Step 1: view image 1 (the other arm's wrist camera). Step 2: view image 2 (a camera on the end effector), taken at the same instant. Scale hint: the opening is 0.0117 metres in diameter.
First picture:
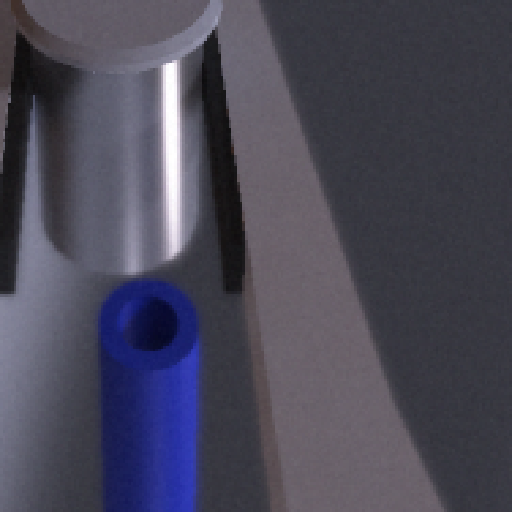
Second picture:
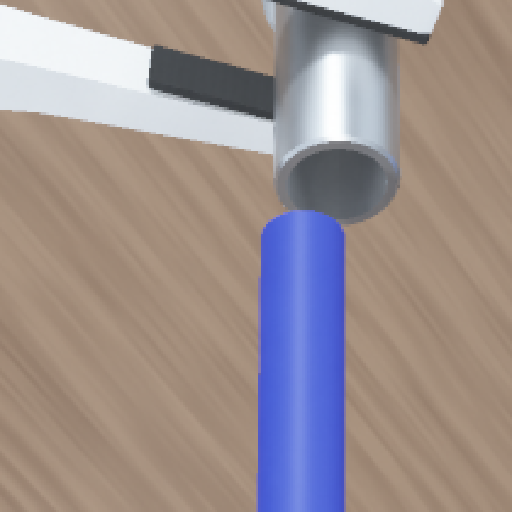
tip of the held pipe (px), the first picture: (148, 323)

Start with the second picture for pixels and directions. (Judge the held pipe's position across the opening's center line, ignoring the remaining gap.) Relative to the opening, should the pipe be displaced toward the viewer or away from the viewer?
Away from the viewer

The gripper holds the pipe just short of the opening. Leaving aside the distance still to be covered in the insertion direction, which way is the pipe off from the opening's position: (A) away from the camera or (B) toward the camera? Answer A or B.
B
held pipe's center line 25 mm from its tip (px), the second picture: (301, 450)
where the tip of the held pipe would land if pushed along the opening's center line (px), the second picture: (303, 163)
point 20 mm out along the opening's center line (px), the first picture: (120, 353)
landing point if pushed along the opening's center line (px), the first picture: (148, 251)
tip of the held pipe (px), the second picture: (302, 239)
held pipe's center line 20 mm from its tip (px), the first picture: (148, 460)
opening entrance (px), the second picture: (336, 186)

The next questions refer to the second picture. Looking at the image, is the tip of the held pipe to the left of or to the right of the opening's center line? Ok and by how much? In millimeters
left, 3.8 mm
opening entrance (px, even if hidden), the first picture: (118, 208)
